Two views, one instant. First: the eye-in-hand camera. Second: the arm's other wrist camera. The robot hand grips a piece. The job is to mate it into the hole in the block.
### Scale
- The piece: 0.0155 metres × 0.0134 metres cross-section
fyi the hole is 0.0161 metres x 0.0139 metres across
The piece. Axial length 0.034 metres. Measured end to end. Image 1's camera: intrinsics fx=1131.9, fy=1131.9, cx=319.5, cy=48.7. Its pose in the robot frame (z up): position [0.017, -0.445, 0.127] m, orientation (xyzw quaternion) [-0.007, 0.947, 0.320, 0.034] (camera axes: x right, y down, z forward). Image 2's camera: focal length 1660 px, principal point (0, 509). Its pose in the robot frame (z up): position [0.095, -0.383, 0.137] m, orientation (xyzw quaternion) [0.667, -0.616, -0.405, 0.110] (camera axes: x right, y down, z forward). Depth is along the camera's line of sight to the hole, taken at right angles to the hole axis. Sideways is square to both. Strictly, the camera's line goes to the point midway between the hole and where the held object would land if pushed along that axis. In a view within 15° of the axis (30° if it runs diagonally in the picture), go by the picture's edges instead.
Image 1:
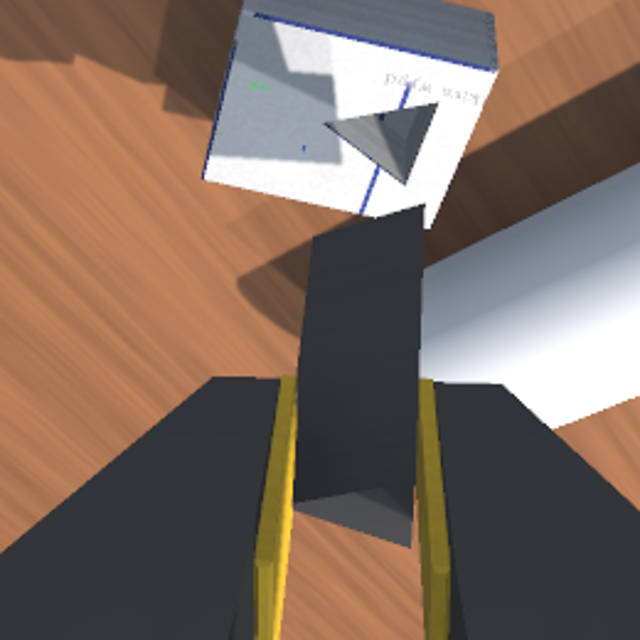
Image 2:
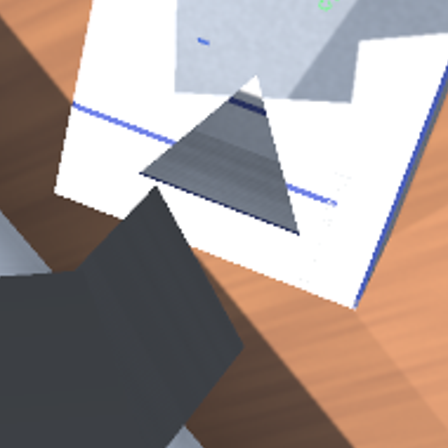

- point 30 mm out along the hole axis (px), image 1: (383, 314)
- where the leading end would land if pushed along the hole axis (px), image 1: (389, 138)
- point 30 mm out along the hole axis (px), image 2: (109, 360)
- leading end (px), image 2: (158, 279)
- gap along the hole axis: 19 mm
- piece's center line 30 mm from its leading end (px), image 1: (370, 477)
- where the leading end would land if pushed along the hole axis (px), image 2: (229, 164)

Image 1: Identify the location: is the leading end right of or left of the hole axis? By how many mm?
0 mm

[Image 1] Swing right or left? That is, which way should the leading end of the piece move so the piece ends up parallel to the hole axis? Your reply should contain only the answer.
left

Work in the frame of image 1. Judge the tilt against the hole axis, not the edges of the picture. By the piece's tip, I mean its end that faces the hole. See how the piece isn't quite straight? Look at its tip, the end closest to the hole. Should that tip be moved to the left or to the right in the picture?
Left
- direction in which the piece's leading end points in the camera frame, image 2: [0.51, -0.60, 0.62]

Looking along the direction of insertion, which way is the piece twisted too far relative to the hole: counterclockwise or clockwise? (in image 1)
counterclockwise

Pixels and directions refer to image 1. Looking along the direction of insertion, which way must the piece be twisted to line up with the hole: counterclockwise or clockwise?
clockwise

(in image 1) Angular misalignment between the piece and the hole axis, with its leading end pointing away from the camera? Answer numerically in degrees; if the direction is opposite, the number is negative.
-6.5
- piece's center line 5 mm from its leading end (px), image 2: (130, 311)
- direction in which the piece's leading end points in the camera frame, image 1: [0.09, -0.69, 0.72]
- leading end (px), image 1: (386, 240)
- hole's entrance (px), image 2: (230, 163)
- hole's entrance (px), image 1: (388, 138)
